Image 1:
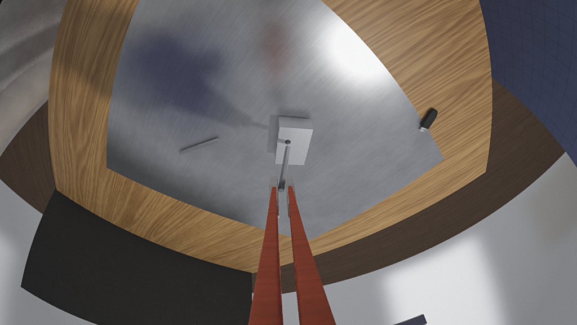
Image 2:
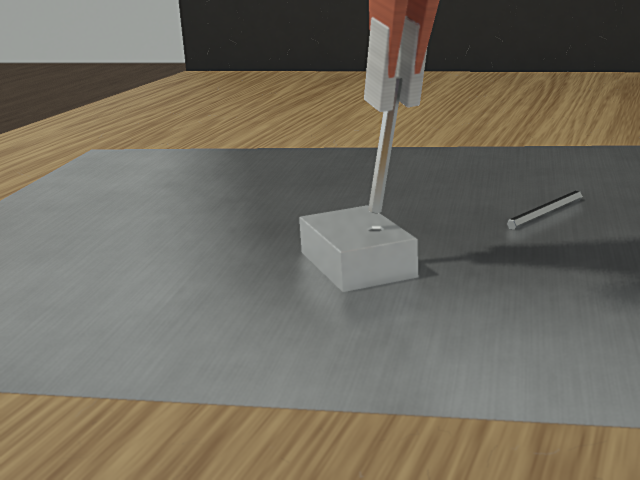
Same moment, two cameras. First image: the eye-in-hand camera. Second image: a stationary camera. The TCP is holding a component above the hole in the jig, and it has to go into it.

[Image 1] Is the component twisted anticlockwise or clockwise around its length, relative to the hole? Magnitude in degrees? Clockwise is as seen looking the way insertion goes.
Hard to tell from this view: somewhere between 4 degrees clockwise and 26 degrees anticlockwise. A closer look or another angle would help.
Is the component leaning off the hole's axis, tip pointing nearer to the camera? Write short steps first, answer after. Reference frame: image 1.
Tip at (288, 147)
50 mm back along its center line: (282, 184)
If it were straight, that would be at (291, 188)
The difference has a component of 4.3 px nearer to the camera
At about 0.74 px/mm, that's 4.3 / 0.74 = 5.8 mm
Its tail end leans asin(5.8 / 50) = 7° that way, so its tip points further from the camera
=> No
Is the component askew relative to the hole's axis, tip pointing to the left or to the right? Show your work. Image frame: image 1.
Tip at (288, 147)
50 mm back along its center line: (282, 184)
If it were straight, that would be at (291, 188)
The difference has a component of 9.2 px to the left
At about 1.23 px/mm, that's 9.2 / 1.23 = 7.5 mm
Its tail end leans asin(7.5 / 50) = 9° that way, so its tip points to the right
=> Right
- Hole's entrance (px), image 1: (287, 142)
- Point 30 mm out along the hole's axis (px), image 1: (289, 164)
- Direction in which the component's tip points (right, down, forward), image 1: [0.08, -0.65, 0.75]
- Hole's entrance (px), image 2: (375, 229)
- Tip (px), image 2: (374, 211)
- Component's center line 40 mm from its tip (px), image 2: (389, 118)
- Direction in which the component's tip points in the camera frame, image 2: [-0.13, 0.93, 0.35]
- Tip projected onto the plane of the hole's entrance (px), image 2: (375, 229)
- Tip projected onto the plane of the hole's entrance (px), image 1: (287, 142)
